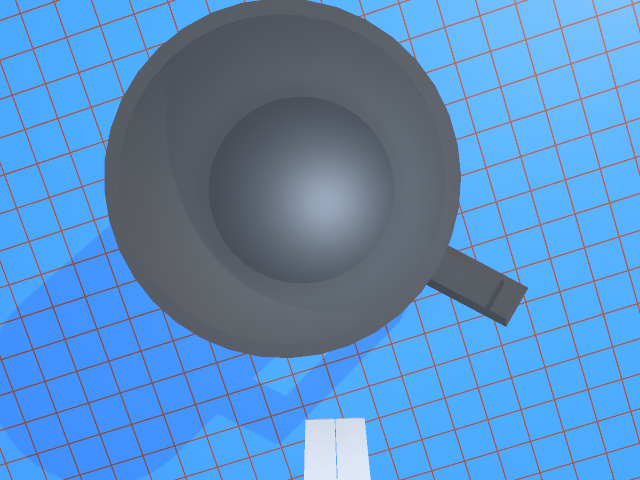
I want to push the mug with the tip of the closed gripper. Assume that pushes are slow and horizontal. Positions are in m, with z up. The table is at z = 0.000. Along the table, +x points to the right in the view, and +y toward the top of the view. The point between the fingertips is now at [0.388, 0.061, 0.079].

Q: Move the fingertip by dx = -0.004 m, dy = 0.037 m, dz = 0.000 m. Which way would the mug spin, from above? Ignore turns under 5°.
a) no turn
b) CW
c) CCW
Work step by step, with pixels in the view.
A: The push goes from [335, 433] to [320, 296].
In the view, it goes mostly up.
The center of mass is at [311, 197]. Projected to the push's height, it's at [306, 195].
The push's line passes through the center of mass.
Pushing up, through the center of mass, slides it with almost no turn.
Answer: a

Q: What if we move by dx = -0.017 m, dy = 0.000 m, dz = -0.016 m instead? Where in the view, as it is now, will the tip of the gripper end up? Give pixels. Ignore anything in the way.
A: [278, 407]

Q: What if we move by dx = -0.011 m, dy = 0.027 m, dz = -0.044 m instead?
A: [302, 300]

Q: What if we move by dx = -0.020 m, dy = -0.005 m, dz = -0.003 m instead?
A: [262, 443]

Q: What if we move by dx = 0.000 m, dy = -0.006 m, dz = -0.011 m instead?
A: [334, 436]

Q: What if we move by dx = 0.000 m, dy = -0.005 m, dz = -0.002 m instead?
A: [335, 446]

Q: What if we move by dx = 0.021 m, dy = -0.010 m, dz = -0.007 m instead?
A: [408, 455]

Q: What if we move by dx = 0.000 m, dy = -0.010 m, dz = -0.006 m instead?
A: [335, 458]
